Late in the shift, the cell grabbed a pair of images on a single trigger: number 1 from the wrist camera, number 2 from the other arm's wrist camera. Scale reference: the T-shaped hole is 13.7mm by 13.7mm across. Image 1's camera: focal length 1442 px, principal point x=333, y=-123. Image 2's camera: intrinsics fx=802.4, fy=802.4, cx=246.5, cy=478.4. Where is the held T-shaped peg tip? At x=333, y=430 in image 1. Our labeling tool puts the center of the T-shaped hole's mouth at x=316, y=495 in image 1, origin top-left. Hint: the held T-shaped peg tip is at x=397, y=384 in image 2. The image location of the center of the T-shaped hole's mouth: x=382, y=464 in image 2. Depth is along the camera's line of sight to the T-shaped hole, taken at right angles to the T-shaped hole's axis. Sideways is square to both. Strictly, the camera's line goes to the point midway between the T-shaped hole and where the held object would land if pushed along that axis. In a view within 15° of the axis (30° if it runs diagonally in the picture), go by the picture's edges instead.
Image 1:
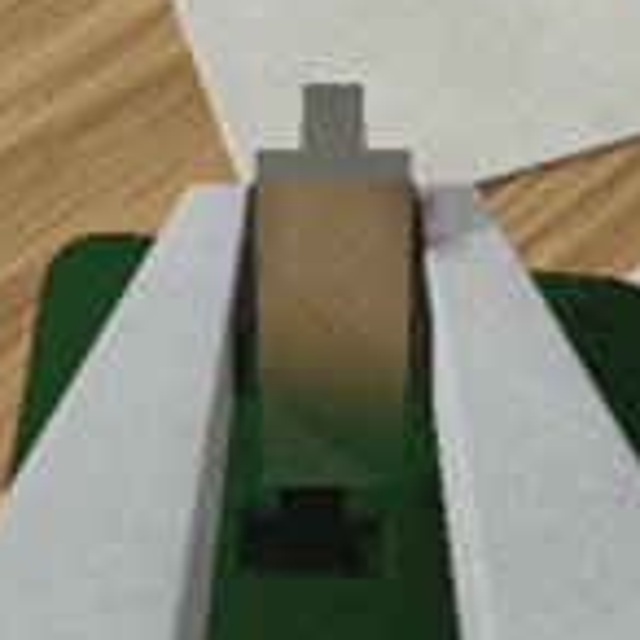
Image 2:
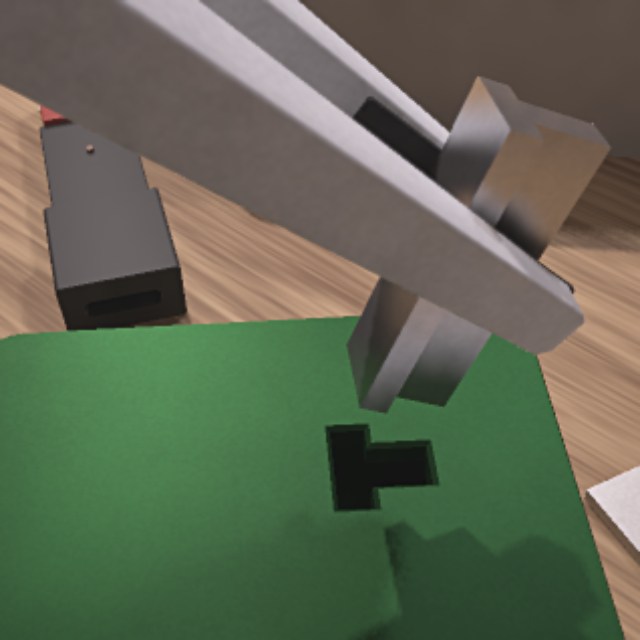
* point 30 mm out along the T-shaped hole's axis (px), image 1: x=365, y=377
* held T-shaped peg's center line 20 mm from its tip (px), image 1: x=333, y=267
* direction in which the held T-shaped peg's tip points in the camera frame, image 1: [0.00, 0.87, 0.48]
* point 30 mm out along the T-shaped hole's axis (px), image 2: x=407, y=311
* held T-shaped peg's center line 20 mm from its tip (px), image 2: x=474, y=249
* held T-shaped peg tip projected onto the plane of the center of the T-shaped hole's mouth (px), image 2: x=384, y=460
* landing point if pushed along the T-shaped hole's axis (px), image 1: x=309, y=490

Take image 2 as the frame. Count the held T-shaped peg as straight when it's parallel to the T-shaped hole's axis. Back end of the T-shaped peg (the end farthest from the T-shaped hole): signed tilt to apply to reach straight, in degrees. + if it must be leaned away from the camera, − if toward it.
-14°

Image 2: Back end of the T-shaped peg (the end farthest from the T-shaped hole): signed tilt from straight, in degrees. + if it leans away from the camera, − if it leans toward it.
14°

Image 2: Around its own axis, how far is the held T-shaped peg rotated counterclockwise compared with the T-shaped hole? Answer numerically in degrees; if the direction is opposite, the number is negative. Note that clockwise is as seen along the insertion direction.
0

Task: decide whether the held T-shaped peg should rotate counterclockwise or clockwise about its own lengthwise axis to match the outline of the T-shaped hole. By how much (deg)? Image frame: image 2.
0°

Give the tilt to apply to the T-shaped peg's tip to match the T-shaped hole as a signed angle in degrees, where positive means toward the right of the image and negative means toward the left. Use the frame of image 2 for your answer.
+17°

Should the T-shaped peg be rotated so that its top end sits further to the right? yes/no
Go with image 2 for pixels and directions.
no

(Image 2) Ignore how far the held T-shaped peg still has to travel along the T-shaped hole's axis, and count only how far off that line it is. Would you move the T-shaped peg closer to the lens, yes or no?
Yes
